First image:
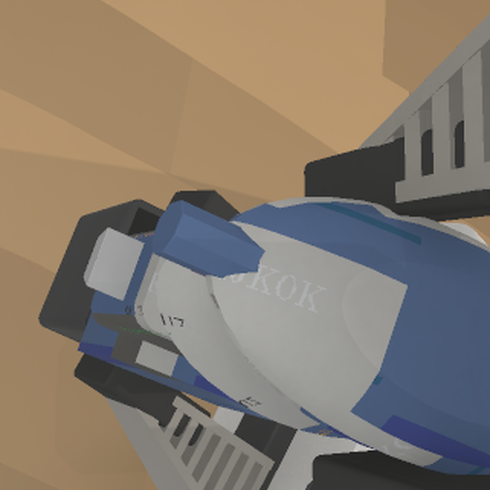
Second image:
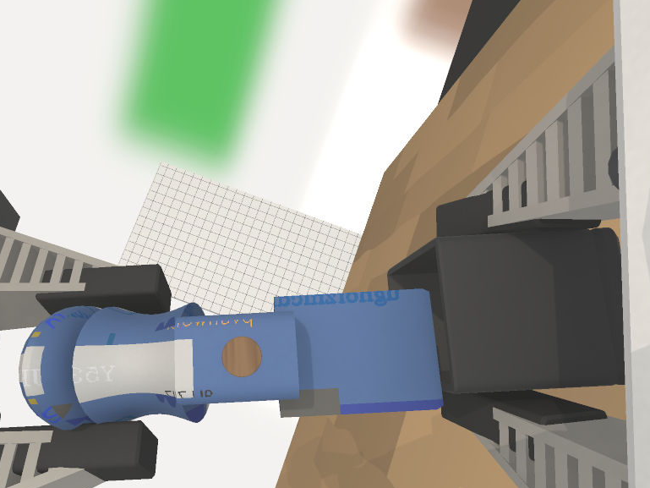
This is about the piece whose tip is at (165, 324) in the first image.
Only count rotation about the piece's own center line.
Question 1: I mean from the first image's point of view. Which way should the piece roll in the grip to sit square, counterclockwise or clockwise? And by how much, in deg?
Counterclockwise, 23.1°
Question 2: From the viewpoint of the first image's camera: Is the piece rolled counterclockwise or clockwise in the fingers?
Clockwise
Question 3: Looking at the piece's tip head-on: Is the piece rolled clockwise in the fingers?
No
